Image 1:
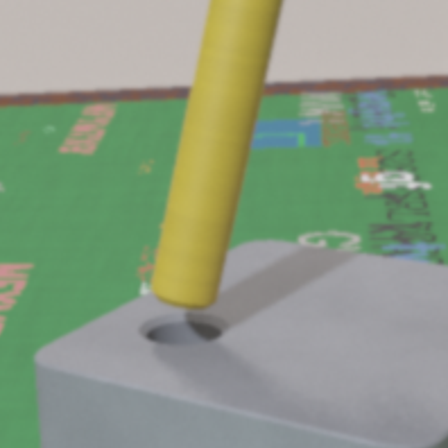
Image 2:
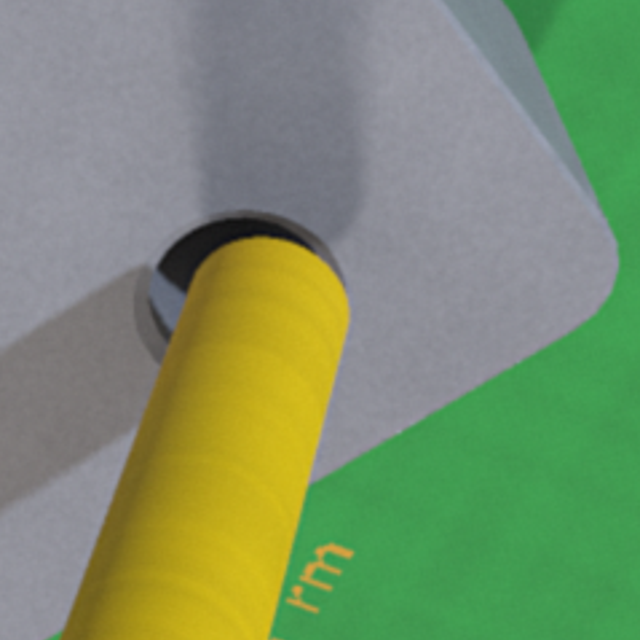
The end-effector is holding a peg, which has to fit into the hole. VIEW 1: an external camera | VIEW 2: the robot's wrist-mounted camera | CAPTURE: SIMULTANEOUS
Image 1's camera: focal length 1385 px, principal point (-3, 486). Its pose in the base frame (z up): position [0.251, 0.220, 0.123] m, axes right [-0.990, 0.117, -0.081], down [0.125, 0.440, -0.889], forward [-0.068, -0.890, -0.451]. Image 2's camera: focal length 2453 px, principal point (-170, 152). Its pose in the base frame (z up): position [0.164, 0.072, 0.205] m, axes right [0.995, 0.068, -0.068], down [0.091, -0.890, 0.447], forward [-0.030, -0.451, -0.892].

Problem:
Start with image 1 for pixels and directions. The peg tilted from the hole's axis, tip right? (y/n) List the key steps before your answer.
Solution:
Tip at (182, 302)
50 mm back along its center line: (240, 28)
If it were straight, that would be at (176, 28)
The difference has a component of 65.0 px right
At about 5.81 px/mm, that's 65.0 / 5.81 = 11.2 mm
Its back end leans asin(11.2 / 50) = 13° that way, so its tip points left
Answer: No
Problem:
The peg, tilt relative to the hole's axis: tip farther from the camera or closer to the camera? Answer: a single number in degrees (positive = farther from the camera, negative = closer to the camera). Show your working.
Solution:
If it were straight, the peg would be seen about 70° from end-on
It's seen about 76° from end-on
Its back end leans 76 - 70 = 6° farther from the camera, so its tip points closer to the camera
Answer: -6
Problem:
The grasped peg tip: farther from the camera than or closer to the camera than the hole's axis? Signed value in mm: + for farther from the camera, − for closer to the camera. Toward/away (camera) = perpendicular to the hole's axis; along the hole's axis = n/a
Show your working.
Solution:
Image 1: tip at (182, 302), hole at (183, 328)
Image 2: tip at (271, 298), hole at (239, 303)
Let g be the gap along the axis, d the offset away from image 1's camera, and s the offset to the right in image 1
s ≈ -0.2 mm
In image 1 it looks 4.9 mm out along the axis: 0.94 g + 0.35 d = 4.9
In image 2 it looks 0.0 mm out along the axis: 0.51 g + 0.75 d - 0.42 s = 0.0
Solving: g = 7.0 mm, d = -4.9 mm
Answer: -4.9
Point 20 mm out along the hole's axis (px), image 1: (181, 228)
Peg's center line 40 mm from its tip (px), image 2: (176, 603)
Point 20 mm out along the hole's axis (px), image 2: (260, 436)
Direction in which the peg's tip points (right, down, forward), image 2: [0.31, -0.45, 0.84]
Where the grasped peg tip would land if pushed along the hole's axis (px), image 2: (263, 255)
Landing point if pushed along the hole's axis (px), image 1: (182, 337)
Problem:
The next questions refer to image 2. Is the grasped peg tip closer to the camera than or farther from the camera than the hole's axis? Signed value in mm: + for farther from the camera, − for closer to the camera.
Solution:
-4.1
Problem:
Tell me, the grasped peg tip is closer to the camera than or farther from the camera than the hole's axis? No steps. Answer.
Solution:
Closer
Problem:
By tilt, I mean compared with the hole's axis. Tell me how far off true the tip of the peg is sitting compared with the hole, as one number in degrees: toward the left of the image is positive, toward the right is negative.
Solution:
-14°
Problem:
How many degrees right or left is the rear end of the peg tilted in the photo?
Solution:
14° left.
